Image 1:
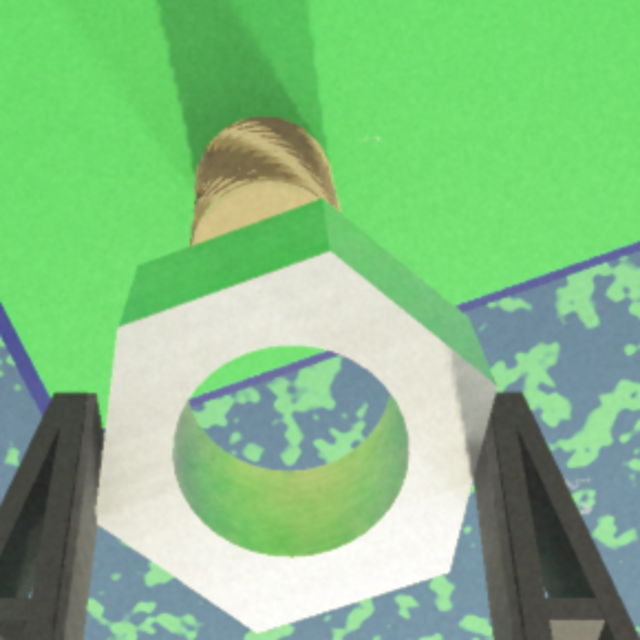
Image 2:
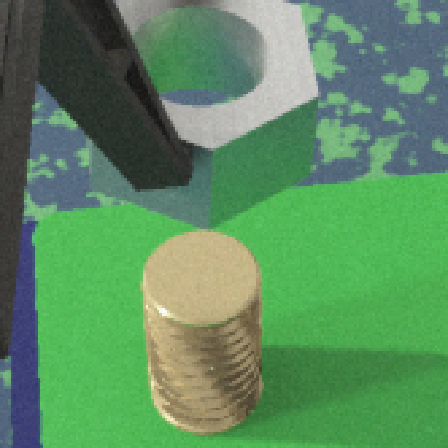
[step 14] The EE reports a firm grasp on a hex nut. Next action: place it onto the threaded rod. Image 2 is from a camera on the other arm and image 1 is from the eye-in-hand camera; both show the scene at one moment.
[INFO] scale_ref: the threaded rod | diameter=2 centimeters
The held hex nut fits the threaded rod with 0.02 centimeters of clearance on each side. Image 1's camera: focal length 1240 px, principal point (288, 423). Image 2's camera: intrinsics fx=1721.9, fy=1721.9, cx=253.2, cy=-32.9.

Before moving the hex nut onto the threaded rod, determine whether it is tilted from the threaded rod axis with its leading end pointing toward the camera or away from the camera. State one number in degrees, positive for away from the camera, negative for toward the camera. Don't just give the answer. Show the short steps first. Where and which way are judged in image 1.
If it were straight, the hex nut would be seen about 26° from end-on
It's seen about 23° from end-on
Its back end leans 26 - 23 = 3° toward the camera, so its leading end points away from the camera
=> 3
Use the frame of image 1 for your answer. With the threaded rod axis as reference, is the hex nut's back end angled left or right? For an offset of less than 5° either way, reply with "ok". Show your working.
Leading end at (288, 378)
10 mm back along its center line: (290, 421)
If it were straight, that would be at (292, 426)
The difference has a component of 2.4 px left
At about 10.94 px/mm, that's 2.4 / 10.94 = 0.2 mm
Its back end leans asin(0.2 / 10) = 1° that way, so its leading end points right
=> ok
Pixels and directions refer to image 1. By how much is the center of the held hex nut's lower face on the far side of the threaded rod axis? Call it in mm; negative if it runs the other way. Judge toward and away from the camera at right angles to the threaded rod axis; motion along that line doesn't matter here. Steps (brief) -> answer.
Image 1: leading end at (288, 378), threaded rod at (269, 258)
Image 2: leading end at (195, 137), threaded rod at (201, 274)
Let g be the gap along the axis, d the offset away from image 1's camera, and s the offset to the right in image 1
s ≈ 1.1 mm
In image 1 it looks 11.8 mm out along the axis: 0.35 g + 0.94 d - 0.01 s = 11.8
In image 2 it looks 20.2 mm out along the axis: 0.62 g + 0.17 d - 0.77 s = 20.2
Solving: g = 34.0 mm, d = -0.1 mm
=> -0.1
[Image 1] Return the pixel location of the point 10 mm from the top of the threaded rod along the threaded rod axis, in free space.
(271, 289)
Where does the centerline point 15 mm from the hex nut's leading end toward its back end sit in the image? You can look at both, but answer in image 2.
(198, 64)
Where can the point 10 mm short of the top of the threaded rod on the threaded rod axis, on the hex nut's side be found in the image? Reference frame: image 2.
(199, 235)
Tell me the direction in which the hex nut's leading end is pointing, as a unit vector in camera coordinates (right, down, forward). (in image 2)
[-0.05, 0.75, 0.65]
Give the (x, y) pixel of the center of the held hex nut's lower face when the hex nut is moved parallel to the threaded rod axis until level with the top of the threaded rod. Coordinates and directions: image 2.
(201, 279)
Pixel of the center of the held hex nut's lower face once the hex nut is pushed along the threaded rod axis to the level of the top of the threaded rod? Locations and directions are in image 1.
(277, 256)
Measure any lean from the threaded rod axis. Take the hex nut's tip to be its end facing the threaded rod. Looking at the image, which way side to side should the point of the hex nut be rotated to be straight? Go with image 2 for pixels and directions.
Right
